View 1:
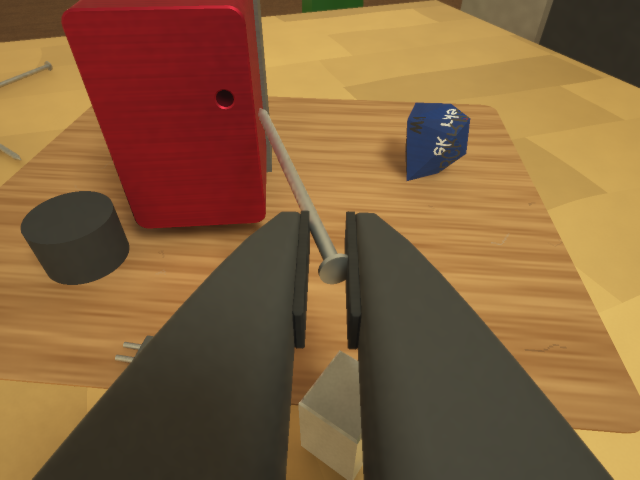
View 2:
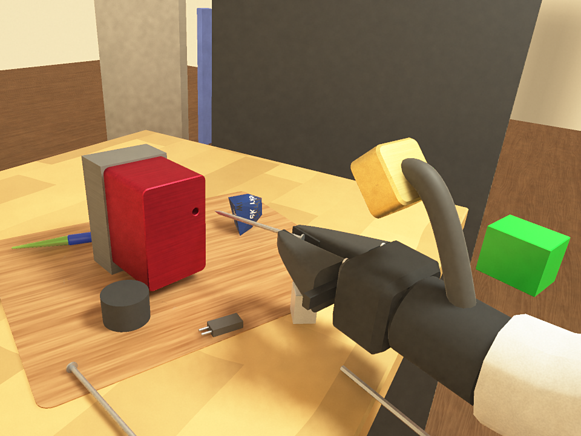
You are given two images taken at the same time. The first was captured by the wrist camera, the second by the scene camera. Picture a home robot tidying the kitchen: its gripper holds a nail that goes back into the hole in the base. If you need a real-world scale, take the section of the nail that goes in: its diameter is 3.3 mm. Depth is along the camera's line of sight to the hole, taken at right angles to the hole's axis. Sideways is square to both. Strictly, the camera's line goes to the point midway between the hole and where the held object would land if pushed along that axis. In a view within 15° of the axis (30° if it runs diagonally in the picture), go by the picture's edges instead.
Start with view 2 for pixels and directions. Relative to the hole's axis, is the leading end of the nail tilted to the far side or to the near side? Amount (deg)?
near side, 8.7 degrees

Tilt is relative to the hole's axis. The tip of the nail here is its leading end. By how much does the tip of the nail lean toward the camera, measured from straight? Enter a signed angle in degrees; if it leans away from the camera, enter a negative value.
8.7°

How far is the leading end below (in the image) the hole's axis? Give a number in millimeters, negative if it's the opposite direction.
-7

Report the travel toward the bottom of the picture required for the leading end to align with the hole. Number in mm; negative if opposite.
7

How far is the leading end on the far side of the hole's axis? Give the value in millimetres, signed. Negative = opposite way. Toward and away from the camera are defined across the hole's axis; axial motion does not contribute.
10

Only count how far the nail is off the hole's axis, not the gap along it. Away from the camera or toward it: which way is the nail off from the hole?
away
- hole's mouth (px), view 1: (224, 99)
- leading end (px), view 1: (260, 108)
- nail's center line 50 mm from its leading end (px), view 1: (298, 190)
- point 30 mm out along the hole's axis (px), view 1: (216, 143)
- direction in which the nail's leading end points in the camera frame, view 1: [-0.29, -0.62, 0.73]
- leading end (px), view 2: (214, 211)
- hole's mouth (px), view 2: (195, 211)
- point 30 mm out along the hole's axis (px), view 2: (220, 225)
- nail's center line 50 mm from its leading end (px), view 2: (268, 228)
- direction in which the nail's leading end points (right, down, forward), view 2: [-0.85, -0.26, 0.45]
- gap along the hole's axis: 8 mm
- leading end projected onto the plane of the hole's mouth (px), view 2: (208, 207)
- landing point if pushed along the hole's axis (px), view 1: (260, 98)

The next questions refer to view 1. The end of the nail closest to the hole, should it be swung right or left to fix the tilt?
It should be swung right.

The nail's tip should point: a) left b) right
b
